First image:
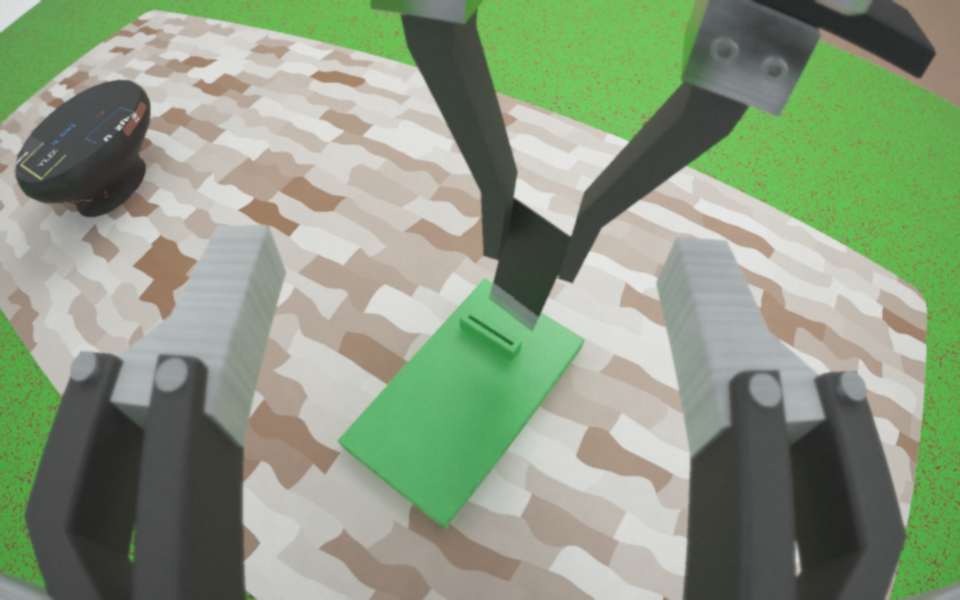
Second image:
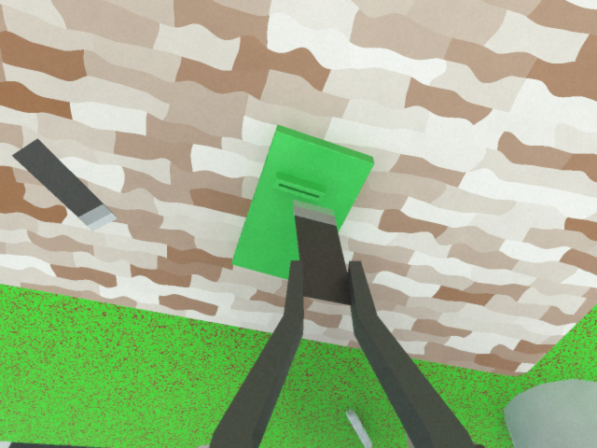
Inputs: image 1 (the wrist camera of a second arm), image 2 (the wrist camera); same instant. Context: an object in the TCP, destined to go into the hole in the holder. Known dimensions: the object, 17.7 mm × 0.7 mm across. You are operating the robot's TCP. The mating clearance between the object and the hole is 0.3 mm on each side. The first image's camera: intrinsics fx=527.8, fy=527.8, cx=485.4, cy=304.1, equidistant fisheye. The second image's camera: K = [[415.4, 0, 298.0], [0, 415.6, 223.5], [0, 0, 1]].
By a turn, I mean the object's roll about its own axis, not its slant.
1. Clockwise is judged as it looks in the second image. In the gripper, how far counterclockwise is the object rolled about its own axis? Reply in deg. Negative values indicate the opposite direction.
-20.3

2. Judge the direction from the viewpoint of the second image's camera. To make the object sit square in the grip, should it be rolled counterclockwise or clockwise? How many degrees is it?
Counterclockwise, 20.3°

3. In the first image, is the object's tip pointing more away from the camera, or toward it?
Away

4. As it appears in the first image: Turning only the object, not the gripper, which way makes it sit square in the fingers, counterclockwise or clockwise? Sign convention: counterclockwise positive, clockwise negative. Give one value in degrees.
20.3
